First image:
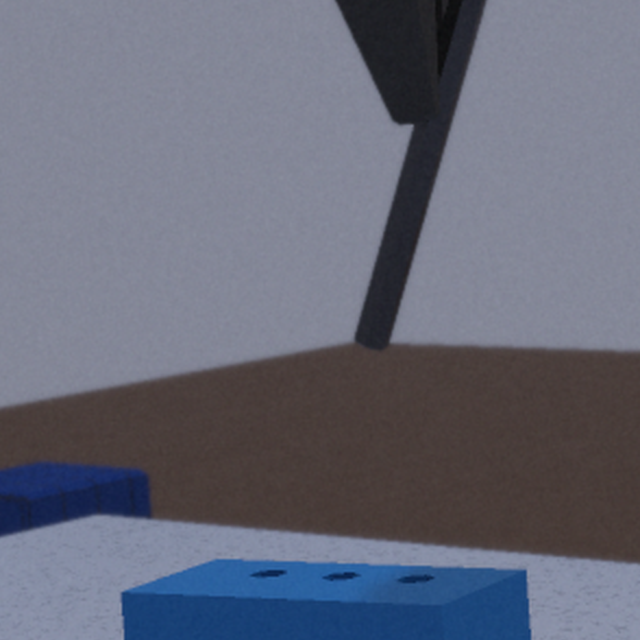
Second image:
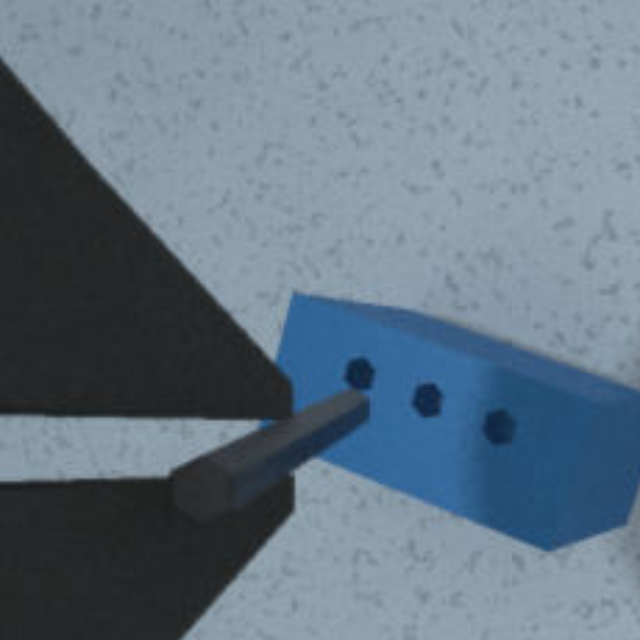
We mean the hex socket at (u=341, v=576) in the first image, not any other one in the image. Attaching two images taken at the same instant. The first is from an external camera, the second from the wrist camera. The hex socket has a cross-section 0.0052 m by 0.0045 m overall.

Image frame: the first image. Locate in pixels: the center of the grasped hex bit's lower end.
(370, 345)
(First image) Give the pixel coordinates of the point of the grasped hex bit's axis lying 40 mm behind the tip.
(455, 45)
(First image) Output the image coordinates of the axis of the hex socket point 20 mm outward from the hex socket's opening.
(329, 422)
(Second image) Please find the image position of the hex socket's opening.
(428, 400)
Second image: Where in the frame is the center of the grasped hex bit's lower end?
(351, 408)
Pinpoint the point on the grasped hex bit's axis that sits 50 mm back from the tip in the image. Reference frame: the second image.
(214, 484)
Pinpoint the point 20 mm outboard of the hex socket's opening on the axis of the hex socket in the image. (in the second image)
(349, 401)
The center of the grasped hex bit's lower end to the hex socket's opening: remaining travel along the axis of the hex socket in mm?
30 mm
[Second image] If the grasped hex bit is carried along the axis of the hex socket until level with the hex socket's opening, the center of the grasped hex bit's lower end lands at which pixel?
(469, 405)
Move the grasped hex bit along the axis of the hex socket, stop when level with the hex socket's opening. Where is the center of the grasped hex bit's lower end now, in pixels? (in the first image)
(387, 575)
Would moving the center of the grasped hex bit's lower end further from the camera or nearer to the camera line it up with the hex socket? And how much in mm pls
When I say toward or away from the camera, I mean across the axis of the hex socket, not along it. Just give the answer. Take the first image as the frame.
further, 2 mm
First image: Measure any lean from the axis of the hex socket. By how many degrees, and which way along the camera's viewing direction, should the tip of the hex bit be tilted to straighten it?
11° toward the camera
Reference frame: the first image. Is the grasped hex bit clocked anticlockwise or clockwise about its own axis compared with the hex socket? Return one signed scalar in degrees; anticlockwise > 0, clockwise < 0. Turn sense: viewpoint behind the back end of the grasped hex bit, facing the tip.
14
